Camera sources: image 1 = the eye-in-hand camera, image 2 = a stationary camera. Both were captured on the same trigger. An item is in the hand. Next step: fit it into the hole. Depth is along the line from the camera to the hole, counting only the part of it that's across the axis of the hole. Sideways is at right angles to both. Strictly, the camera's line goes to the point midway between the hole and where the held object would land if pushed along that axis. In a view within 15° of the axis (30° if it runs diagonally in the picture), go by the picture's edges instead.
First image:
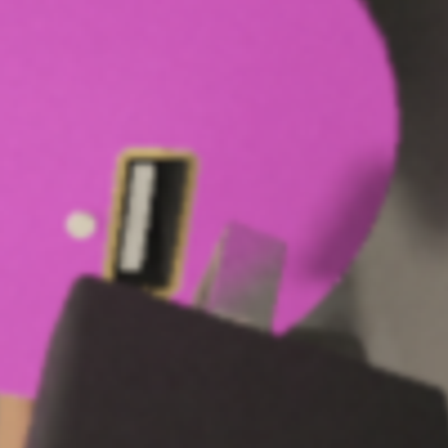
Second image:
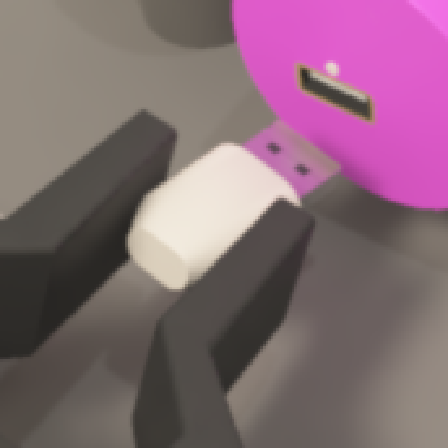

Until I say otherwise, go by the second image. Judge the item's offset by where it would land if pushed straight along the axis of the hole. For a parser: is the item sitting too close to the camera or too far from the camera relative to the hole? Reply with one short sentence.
It is too far from the camera.
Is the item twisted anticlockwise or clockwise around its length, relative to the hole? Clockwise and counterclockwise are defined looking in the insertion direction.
clockwise
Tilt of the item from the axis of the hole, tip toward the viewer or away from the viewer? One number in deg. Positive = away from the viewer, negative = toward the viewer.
13
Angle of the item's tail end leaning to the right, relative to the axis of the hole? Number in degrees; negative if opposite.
-10
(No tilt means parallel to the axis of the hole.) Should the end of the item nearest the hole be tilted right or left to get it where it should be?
left
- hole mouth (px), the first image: (149, 224)
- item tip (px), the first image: (229, 289)
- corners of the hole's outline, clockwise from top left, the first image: (126, 155), (191, 157), (171, 290), (109, 289)
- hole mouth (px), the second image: (335, 93)
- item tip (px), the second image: (307, 153)
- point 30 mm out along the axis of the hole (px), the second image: (215, 228)
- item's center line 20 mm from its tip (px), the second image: (223, 212)
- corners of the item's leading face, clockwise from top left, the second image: (279, 118), (343, 166), (335, 189), (271, 140)
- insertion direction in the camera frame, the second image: [0.53, -0.71, 0.45]
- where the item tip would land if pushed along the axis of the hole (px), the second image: (339, 117)
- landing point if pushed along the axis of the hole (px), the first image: (214, 223)
